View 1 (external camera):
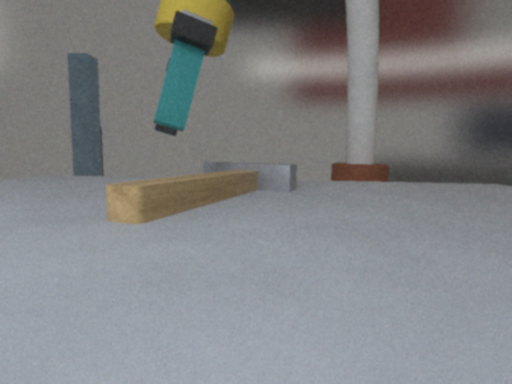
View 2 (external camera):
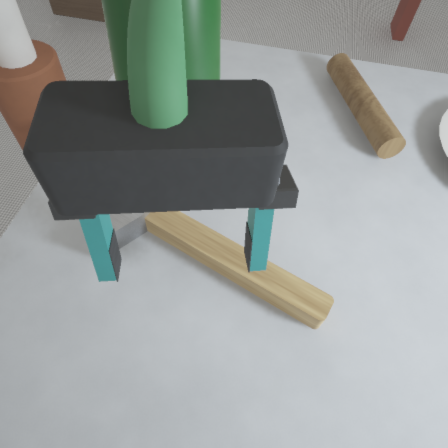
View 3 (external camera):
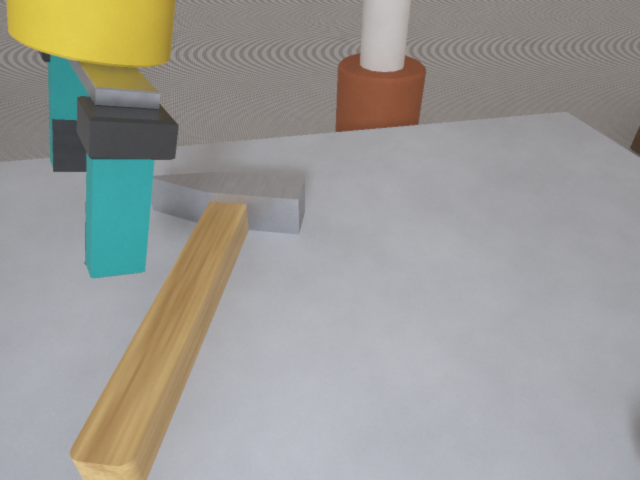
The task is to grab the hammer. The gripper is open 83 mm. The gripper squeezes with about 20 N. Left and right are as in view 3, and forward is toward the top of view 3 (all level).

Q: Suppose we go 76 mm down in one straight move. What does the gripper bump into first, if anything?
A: The hammer
